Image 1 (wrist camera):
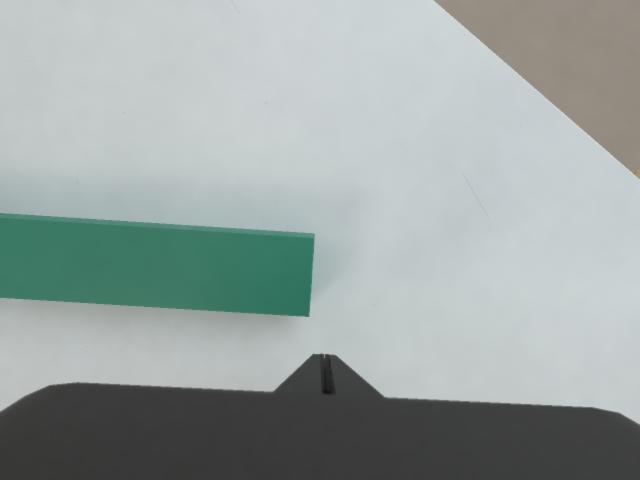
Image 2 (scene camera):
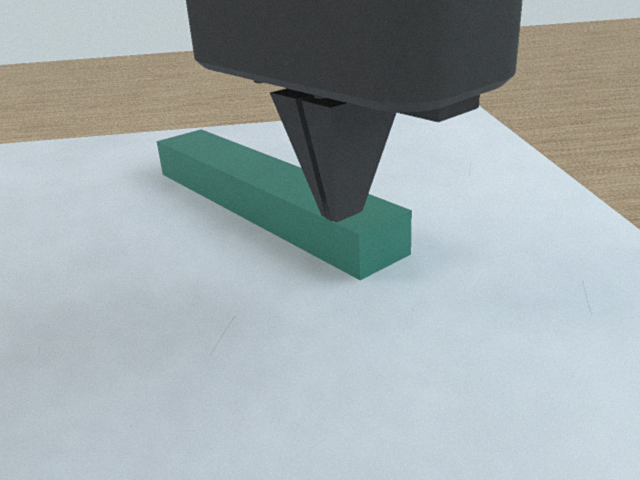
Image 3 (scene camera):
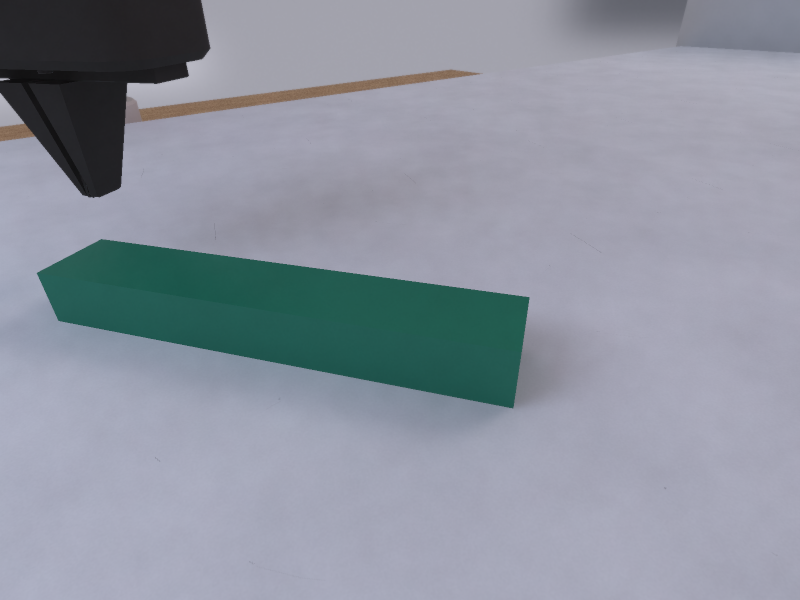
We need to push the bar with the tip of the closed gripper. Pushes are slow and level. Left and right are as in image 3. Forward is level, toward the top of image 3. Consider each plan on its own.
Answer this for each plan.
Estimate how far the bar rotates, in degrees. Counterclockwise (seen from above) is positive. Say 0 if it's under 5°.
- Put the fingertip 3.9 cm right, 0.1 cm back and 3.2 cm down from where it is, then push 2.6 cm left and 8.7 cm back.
35
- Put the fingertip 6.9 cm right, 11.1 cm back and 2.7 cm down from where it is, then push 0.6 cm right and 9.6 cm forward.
-33
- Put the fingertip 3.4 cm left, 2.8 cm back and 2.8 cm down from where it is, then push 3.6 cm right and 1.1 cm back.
0
